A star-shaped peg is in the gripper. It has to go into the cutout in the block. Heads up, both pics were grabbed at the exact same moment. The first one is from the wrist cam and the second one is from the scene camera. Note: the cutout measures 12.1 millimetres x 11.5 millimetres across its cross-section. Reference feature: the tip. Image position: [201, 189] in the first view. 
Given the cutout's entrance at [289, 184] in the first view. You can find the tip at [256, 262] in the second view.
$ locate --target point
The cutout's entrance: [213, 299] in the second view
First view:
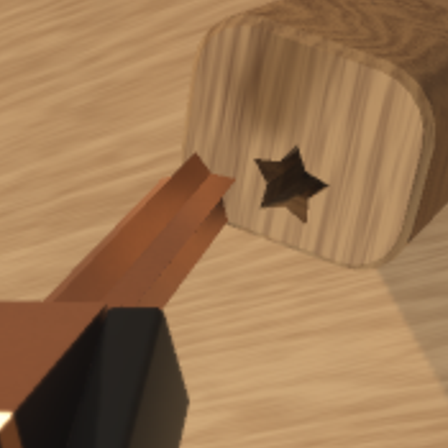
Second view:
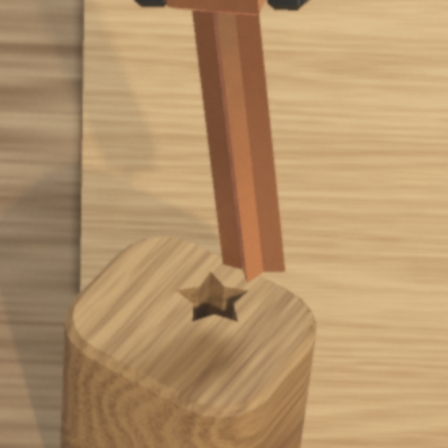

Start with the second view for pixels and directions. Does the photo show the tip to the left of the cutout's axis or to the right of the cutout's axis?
Right
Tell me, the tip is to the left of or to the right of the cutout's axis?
Right
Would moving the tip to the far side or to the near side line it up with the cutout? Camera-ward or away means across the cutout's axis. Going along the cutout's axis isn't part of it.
Far side
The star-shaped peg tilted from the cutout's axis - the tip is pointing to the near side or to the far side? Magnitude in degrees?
5° to the near side
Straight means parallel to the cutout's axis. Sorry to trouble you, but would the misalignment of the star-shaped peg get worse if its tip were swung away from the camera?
No
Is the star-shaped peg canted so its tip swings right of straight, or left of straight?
Right
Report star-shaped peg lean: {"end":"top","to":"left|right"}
{"end":"top","to":"left"}
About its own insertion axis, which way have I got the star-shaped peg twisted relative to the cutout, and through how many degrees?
Counterclockwise, through 16 degrees.
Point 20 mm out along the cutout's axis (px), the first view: [229, 226]
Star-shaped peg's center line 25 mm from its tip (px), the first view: [141, 259]
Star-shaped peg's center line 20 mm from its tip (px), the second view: [245, 161]
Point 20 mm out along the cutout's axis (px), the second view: [221, 210]
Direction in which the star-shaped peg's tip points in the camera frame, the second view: [0.12, 0.84, 0.53]
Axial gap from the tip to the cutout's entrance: 13.3 mm
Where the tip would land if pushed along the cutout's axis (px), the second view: [250, 320]
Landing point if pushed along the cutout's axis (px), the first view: [243, 164]
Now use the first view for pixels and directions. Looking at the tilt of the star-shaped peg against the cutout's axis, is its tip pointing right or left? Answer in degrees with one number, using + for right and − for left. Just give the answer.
-10
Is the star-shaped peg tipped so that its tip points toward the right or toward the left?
Its tip points toward the left.
